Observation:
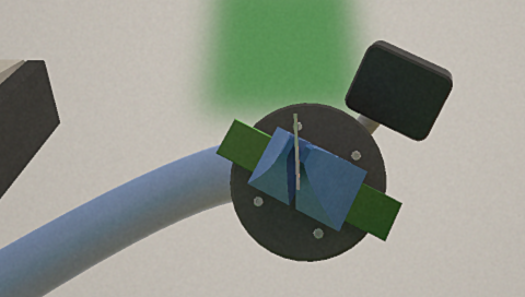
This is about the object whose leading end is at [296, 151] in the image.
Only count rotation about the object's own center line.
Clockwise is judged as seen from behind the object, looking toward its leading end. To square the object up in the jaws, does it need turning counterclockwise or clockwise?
counterclockwise

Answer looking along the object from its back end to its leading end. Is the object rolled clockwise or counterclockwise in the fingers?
clockwise

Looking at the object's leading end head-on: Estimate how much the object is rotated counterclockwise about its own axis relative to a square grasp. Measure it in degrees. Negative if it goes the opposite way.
29
